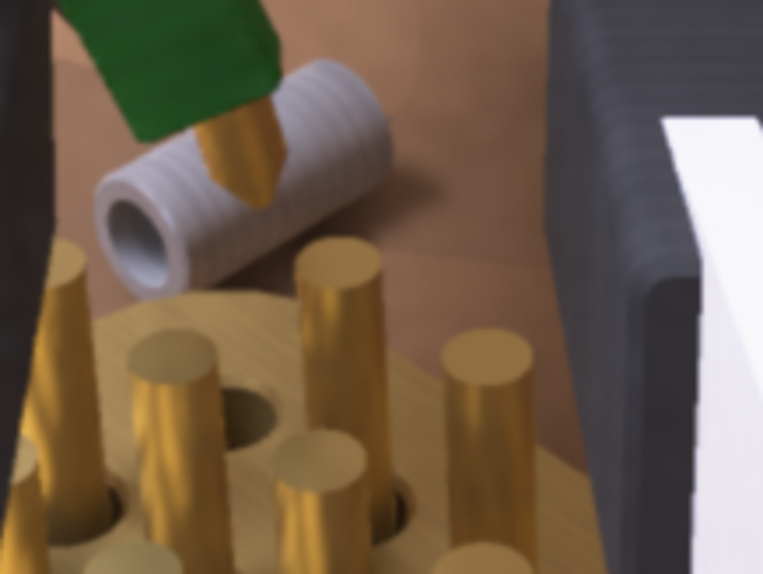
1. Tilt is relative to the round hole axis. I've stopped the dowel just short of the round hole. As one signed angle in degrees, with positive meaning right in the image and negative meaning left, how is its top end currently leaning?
-11°
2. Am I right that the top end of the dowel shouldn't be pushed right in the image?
No
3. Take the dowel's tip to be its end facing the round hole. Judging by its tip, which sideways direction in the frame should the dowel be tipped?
Left
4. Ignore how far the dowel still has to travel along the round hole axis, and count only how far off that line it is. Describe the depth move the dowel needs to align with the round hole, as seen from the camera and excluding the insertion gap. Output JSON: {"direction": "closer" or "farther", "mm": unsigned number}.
{"direction": "farther", "mm": 4.1}
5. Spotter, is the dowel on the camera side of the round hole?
Yes
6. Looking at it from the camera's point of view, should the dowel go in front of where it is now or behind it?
behind
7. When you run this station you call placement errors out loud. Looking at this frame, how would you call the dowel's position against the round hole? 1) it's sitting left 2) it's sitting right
2
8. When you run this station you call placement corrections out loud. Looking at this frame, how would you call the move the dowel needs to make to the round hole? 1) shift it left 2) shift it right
1
